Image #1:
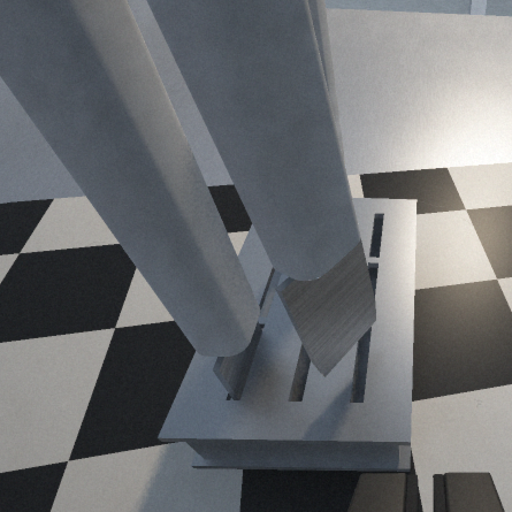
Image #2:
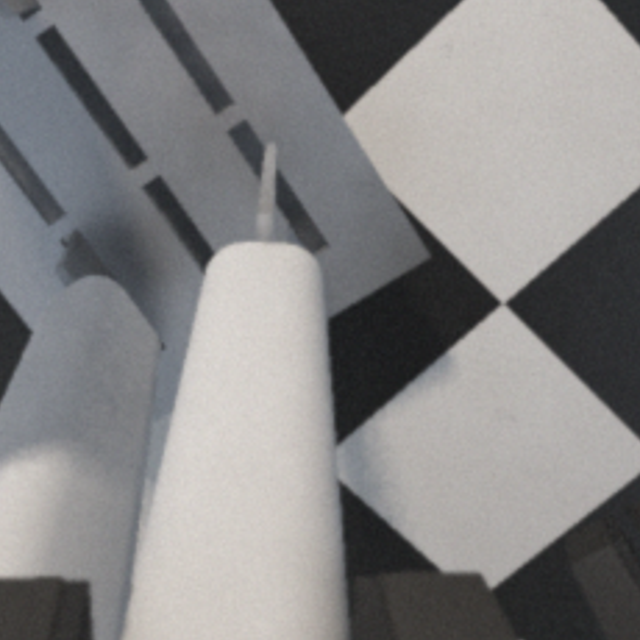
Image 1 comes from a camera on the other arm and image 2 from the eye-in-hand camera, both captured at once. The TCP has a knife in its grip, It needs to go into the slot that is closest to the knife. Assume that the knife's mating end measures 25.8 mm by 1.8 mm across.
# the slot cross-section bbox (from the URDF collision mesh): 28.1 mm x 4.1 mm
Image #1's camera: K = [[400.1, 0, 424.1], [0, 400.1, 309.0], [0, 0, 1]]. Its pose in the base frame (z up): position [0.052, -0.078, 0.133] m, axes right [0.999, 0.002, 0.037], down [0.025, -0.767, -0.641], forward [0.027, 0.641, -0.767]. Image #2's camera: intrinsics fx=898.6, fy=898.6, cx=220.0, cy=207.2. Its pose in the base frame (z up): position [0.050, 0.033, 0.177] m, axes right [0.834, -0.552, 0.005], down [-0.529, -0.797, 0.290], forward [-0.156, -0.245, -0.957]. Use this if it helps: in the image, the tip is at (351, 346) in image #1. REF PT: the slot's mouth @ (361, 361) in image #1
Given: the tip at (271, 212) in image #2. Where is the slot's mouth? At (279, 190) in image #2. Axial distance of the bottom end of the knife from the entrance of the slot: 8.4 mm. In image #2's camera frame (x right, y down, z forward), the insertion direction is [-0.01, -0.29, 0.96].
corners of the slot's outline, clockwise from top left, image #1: (359, 326), (371, 326), (363, 402), (349, 402)
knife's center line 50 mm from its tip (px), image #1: (302, 205)
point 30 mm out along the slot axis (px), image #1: (351, 298)
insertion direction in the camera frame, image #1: [-0.04, 0.64, 0.77]
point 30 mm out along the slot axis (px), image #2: (293, 247)
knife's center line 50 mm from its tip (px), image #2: (260, 359)
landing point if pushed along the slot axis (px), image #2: (268, 198)
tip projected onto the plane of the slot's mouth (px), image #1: (353, 362)
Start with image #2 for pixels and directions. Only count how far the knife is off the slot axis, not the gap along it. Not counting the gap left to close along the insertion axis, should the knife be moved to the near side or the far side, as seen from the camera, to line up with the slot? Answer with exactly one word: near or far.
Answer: near
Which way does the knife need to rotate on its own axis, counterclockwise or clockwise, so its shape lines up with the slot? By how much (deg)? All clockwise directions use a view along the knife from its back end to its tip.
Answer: counterclockwise, 33 degrees
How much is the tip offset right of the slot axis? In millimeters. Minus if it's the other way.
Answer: -2.2
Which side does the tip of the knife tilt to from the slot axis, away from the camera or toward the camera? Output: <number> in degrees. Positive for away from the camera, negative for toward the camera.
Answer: -1
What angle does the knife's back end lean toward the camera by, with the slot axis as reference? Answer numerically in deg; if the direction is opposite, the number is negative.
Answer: -1
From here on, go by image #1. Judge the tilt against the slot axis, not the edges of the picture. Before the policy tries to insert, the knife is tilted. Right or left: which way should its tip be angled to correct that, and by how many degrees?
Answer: Left, 5 degrees
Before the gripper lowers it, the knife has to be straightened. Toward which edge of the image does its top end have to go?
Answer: Right
